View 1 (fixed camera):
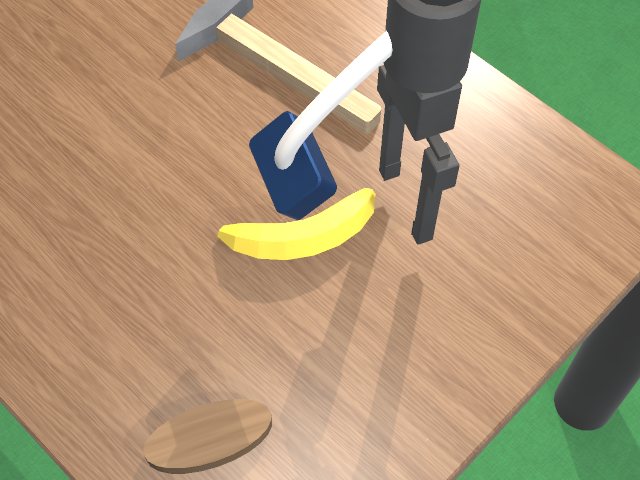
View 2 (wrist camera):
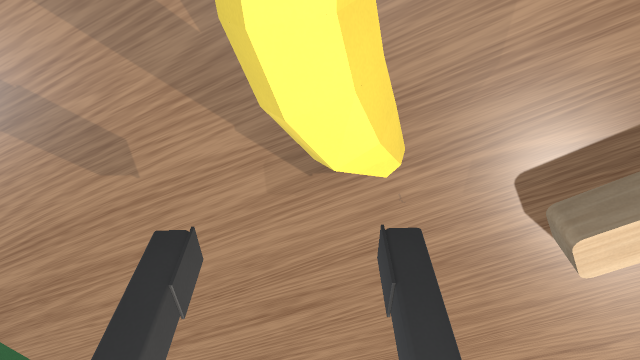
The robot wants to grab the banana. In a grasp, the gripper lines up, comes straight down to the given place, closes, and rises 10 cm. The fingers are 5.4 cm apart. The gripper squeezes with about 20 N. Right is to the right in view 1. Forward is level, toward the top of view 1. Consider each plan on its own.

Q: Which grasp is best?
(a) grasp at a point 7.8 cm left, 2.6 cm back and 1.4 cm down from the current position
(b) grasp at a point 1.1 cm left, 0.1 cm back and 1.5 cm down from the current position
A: (a)

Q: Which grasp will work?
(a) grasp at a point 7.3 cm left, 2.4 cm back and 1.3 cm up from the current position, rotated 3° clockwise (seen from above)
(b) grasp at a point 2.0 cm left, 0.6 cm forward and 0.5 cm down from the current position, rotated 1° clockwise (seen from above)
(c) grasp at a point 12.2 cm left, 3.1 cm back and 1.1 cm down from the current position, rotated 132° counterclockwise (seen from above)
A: (c)

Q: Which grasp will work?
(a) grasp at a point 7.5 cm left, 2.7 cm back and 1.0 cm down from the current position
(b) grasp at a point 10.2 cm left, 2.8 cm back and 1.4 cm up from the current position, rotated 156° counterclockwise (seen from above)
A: (a)

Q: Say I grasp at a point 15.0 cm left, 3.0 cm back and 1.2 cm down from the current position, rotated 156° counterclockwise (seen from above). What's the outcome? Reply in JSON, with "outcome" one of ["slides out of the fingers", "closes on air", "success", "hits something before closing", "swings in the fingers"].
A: {"outcome": "slides out of the fingers"}

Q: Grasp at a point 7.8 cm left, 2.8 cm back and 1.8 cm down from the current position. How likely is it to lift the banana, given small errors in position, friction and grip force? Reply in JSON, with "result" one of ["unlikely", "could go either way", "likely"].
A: {"result": "likely"}

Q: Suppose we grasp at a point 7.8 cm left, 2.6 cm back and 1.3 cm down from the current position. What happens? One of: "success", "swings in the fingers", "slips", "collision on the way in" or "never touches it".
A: success
